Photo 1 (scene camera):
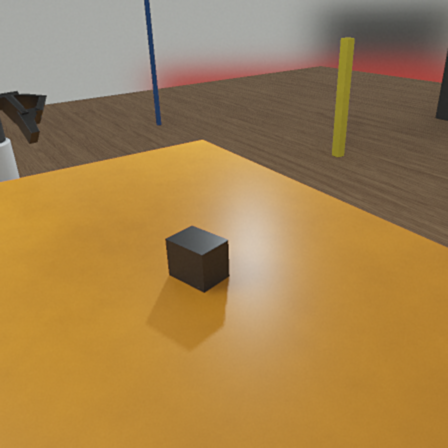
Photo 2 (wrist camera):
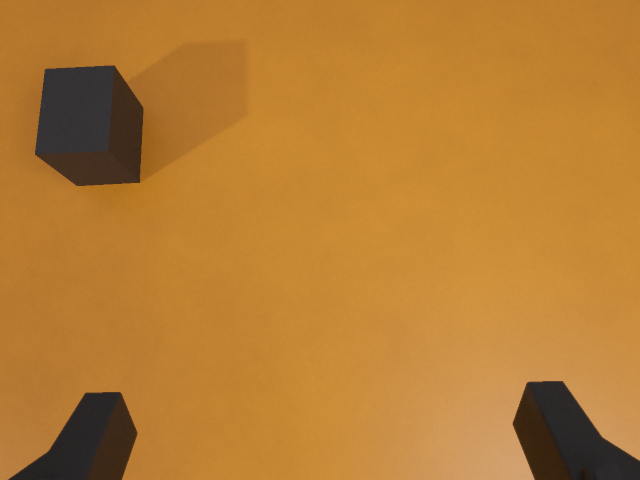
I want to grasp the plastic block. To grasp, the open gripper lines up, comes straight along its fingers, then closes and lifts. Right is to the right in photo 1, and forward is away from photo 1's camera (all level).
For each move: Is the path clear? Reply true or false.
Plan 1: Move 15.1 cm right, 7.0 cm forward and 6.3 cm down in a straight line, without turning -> true
